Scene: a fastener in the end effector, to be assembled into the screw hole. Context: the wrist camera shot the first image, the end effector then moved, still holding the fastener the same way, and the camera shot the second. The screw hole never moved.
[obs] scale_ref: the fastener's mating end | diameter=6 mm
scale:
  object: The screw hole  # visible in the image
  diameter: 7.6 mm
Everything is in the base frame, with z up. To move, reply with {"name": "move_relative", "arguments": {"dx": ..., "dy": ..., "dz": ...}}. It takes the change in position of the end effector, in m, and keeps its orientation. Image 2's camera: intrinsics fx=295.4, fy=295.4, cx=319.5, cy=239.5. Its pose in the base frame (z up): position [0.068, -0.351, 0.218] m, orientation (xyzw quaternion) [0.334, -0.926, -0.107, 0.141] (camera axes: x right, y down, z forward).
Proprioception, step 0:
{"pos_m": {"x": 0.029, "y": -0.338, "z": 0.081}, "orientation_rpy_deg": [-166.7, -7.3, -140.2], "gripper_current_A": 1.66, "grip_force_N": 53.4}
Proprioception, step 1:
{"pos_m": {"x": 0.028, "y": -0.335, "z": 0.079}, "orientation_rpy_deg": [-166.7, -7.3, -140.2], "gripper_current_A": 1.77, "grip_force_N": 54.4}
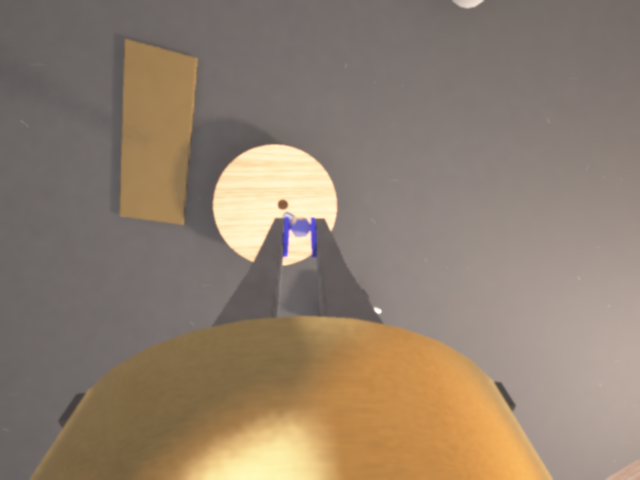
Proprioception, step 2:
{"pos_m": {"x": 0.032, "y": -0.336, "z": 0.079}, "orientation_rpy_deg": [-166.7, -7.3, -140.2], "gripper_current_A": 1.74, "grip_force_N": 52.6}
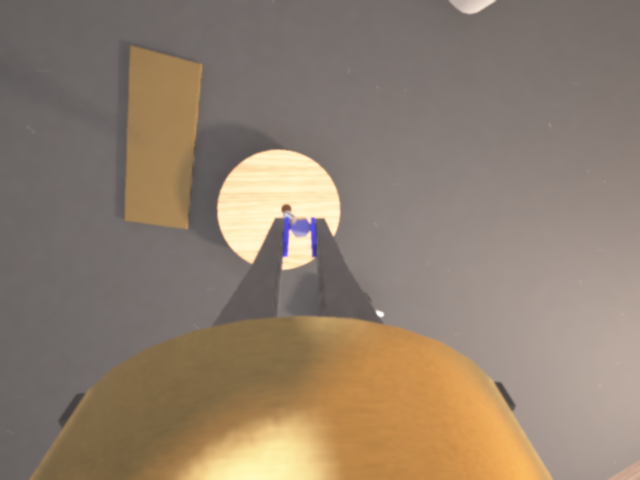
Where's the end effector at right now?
{"x": 0.032, "y": -0.336, "z": 0.079}
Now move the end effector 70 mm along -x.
{"name": "move_relative", "arguments": {"dx": -0.070, "dy": 0.000, "dz": 0.000}}
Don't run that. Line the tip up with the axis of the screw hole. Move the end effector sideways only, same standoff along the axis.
{"name": "move_relative", "arguments": {"dx": -0.004, "dy": 0.001, "dz": 0.000}}
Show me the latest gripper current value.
1.74 A
